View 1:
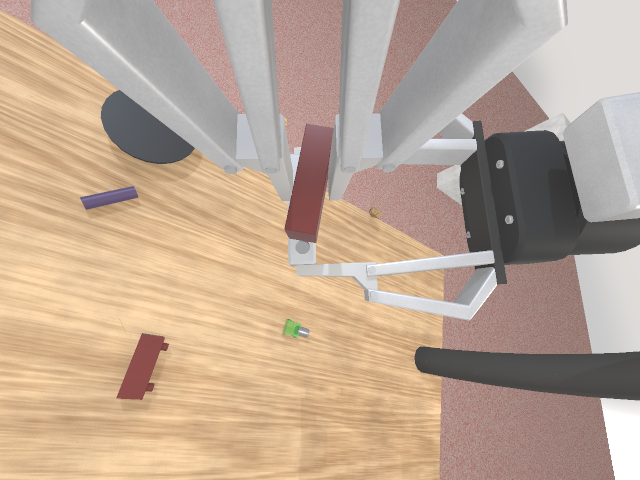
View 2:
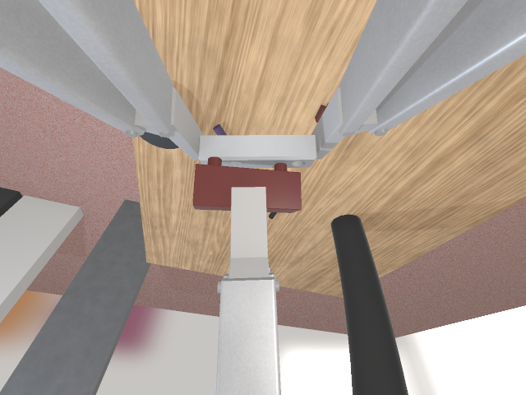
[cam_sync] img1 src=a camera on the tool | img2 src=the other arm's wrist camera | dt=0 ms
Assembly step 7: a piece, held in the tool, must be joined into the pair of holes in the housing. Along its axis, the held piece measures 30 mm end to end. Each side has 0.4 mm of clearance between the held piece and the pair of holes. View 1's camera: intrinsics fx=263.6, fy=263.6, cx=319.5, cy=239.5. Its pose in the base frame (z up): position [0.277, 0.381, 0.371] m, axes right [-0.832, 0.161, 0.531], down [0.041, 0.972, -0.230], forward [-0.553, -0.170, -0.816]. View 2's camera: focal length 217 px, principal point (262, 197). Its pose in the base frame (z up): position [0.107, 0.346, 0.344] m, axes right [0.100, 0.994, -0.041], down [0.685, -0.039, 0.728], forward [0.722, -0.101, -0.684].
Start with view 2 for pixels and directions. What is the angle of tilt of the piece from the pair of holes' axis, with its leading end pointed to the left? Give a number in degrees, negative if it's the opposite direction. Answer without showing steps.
-1
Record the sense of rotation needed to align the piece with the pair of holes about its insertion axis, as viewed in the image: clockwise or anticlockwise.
anticlockwise
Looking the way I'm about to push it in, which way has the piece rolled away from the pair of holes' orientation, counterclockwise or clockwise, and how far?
Clockwise, 12°.
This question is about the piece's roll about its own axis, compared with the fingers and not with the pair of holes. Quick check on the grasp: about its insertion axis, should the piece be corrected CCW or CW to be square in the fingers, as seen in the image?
CCW
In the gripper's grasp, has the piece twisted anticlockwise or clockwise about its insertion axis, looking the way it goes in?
Clockwise
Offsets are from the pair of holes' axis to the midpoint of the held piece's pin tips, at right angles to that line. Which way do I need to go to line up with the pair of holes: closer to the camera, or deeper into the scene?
Deeper into the scene.
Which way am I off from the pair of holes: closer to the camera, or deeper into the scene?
Closer to the camera.
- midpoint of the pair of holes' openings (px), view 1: (301, 215)
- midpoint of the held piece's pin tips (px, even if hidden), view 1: (312, 196)
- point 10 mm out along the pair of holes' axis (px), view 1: (301, 210)
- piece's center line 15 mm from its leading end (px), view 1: (311, 187)
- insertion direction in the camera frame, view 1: [-0.03, 0.18, 0.98]
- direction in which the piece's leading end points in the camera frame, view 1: [0.00, 0.20, 0.98]
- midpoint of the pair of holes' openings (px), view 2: (267, 163)
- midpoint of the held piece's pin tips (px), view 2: (248, 161)
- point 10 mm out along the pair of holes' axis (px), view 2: (267, 178)
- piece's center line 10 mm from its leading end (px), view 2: (248, 177)
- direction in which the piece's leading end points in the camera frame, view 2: [0.01, -0.98, 0.19]
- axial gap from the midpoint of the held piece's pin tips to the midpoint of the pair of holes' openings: 0.0012 m
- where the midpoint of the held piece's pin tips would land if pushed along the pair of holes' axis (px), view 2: (248, 159)
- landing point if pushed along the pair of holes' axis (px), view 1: (312, 197)
